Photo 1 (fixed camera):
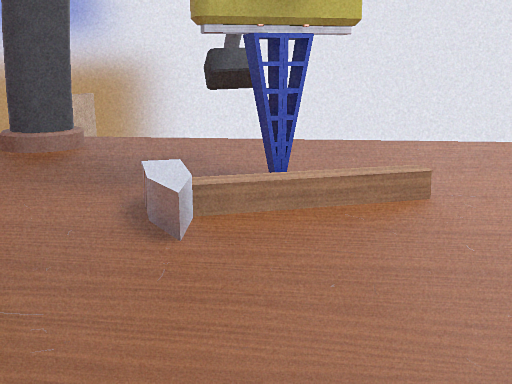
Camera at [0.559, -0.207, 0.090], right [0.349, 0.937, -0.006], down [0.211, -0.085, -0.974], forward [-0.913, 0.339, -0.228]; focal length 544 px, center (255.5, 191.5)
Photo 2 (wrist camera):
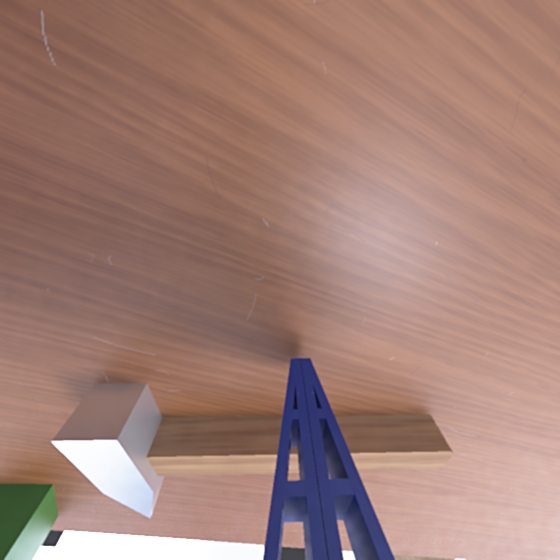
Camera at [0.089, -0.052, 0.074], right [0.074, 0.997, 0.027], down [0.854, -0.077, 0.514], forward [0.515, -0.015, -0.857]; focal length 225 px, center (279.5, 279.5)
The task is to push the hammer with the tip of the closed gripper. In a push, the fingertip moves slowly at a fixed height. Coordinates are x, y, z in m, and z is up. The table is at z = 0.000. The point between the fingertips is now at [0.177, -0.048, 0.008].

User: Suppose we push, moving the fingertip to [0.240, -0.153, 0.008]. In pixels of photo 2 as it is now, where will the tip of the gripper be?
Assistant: [128, 450]

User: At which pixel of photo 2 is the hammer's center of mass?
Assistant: [149, 449]

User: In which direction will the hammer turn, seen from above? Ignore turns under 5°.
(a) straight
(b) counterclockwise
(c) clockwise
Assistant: a
